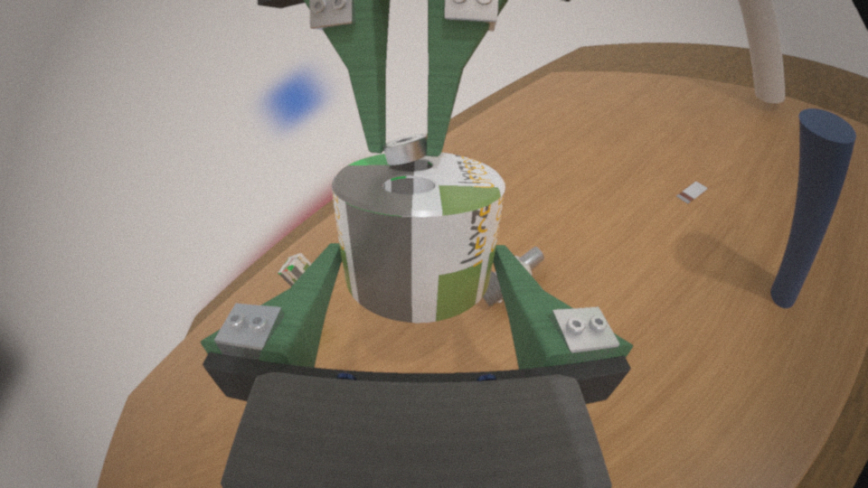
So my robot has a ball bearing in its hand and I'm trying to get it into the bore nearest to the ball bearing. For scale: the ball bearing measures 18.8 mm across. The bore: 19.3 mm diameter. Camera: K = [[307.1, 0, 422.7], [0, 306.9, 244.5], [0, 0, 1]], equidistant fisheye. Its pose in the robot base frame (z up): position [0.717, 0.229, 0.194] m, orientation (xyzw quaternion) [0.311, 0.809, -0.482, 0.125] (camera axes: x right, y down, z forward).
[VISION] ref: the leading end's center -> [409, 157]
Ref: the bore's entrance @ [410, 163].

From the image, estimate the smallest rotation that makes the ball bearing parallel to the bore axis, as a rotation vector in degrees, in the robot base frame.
[-9, -13, -2]
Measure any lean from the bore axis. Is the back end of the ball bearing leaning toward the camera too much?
No
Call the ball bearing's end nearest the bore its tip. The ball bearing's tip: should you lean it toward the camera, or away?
away
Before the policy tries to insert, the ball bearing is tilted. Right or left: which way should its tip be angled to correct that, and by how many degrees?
Left, 15 degrees
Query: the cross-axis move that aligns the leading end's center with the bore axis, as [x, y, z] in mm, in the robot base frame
[-2.0, -3.0, -0.5]
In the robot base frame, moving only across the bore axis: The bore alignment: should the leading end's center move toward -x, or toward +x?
-x
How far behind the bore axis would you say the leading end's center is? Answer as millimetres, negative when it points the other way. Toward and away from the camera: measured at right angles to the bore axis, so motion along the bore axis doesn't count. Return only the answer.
-4
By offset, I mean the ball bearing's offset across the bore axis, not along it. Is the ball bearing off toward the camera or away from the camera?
toward the camera
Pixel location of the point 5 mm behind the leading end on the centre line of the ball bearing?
[406, 145]
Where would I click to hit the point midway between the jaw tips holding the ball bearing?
[405, 152]
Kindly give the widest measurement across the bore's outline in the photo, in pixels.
44 px
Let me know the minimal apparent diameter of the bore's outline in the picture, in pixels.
14 px
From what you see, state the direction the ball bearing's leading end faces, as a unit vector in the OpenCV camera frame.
[0.24, 0.84, 0.48]
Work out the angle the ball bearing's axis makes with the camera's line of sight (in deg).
78°
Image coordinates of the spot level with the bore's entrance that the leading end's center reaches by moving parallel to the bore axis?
[409, 166]
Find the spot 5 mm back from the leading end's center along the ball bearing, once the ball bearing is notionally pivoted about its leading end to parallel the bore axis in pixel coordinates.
[409, 145]
